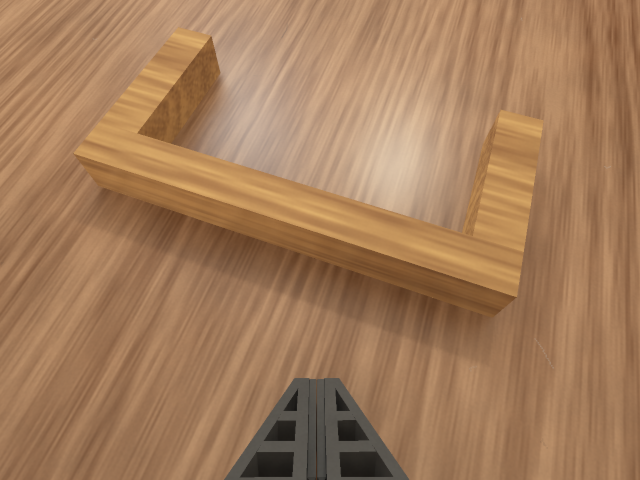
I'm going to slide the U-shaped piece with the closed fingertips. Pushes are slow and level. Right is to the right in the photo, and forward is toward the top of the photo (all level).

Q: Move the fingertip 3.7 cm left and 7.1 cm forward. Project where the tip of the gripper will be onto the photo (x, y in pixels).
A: (208, 171)

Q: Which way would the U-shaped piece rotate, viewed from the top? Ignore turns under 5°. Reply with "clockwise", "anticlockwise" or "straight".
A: clockwise

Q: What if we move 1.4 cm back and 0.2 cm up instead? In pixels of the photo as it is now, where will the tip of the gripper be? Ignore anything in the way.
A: (316, 445)

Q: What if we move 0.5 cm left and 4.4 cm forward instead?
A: (301, 240)

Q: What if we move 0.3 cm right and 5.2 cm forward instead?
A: (326, 218)

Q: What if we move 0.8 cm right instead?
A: (348, 387)
